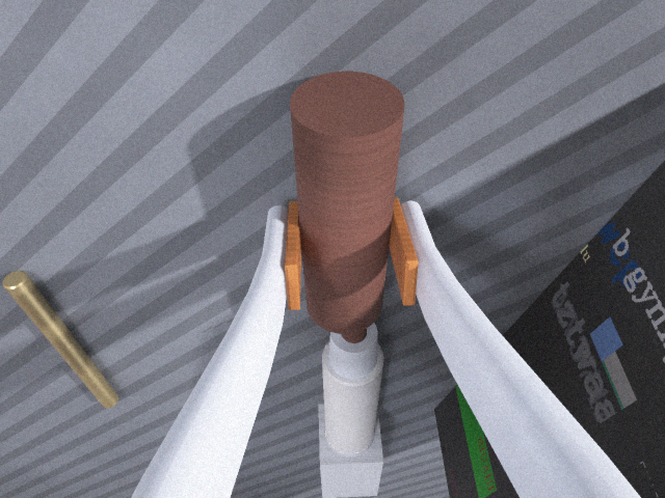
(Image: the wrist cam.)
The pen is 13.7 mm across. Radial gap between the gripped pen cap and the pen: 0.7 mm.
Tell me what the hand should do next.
Move the gripped pen cap 3 mm right. Then push it straight on.
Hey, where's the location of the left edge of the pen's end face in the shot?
(346, 313)
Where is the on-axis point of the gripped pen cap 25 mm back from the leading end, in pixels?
(345, 231)
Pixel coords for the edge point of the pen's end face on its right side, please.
(362, 313)
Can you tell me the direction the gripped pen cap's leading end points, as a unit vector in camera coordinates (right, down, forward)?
[0.01, 0.65, 0.76]
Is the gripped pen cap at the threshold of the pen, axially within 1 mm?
no
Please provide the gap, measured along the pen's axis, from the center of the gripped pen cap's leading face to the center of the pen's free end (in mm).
5
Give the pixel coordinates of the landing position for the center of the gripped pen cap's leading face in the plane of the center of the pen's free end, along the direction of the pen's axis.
(344, 313)
